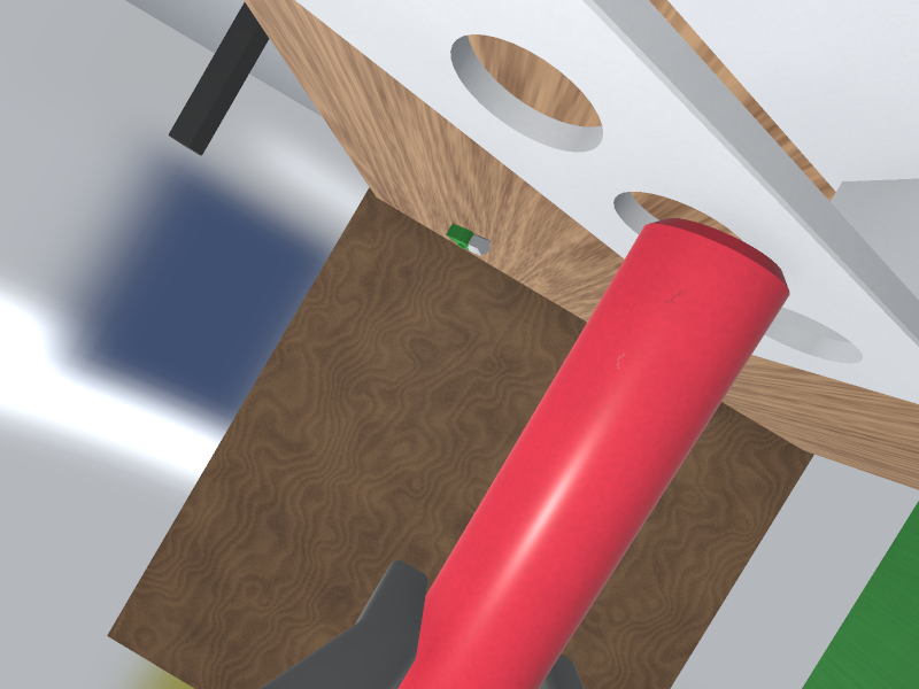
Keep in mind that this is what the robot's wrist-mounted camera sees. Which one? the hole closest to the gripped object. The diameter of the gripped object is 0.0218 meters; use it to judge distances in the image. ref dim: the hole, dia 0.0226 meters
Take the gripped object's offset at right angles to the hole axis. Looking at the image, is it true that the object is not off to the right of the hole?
No
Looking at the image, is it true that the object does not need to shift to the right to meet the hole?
Yes
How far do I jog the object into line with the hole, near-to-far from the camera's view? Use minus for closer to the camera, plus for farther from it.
+4.3 mm
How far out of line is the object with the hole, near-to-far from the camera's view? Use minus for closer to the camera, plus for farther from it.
-4.3 mm
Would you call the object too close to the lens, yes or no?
Yes
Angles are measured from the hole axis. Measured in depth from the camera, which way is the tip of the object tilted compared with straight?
Toward the camera
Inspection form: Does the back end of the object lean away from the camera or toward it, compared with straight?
The back end leans 6° away from the camera.
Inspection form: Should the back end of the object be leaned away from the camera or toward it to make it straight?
The back end should be leaned 6° toward the camera.
